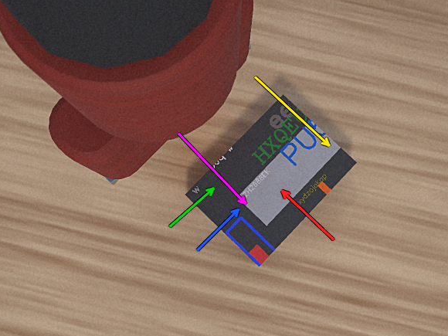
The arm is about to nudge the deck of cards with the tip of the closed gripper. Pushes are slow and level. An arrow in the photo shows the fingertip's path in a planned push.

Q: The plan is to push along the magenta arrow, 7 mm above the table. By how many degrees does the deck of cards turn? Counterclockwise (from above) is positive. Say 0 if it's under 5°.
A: 18
